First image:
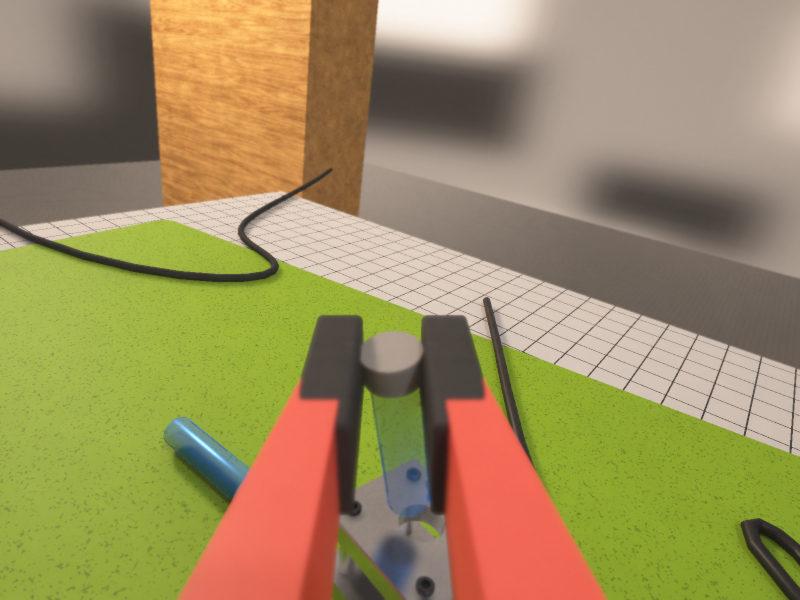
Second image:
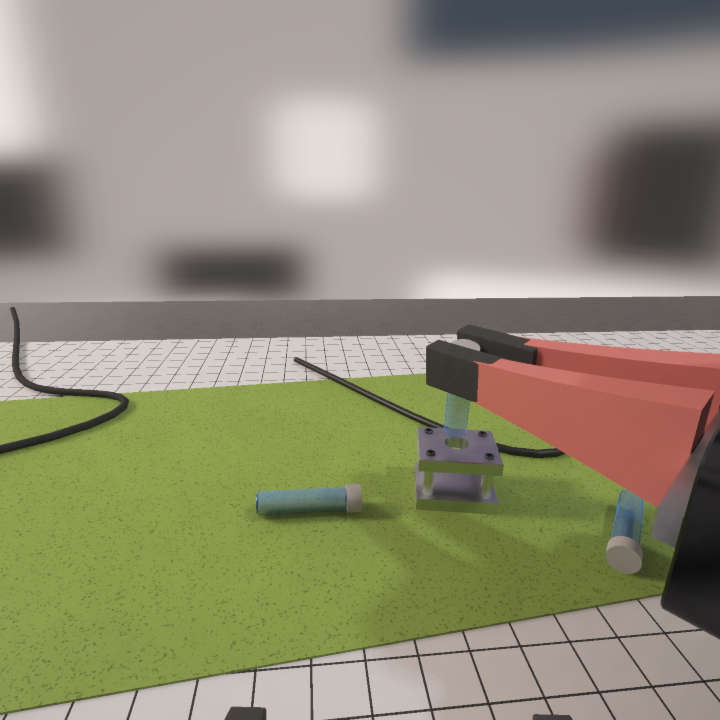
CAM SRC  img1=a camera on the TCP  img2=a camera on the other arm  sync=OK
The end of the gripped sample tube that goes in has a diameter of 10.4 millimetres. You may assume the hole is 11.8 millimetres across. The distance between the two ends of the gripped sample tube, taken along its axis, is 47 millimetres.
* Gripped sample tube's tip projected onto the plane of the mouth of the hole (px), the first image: (404, 524)
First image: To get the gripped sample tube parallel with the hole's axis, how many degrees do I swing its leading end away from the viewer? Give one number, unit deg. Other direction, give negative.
-11
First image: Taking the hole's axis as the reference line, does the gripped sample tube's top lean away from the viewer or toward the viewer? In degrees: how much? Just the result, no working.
Toward, 11°
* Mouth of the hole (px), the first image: (421, 522)
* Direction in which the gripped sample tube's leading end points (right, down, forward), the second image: [0.02, 0.82, 0.57]
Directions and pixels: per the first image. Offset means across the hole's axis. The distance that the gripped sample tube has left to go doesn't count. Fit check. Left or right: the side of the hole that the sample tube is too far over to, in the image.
Left
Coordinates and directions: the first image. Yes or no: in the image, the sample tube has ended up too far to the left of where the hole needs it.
Yes
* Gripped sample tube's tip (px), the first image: (408, 499)
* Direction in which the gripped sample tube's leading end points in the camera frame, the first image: [0.09, 0.83, 0.55]
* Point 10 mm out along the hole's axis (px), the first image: (427, 492)
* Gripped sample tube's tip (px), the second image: (454, 431)
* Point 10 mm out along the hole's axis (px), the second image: (458, 424)
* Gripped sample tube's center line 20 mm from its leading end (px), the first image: (402, 444)
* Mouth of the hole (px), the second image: (456, 442)
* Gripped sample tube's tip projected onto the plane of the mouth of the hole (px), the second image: (453, 446)
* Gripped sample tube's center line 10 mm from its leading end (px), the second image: (456, 415)
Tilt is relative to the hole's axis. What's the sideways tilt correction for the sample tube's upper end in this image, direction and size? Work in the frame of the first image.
Right, 10°
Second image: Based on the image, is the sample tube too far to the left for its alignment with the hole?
Yes
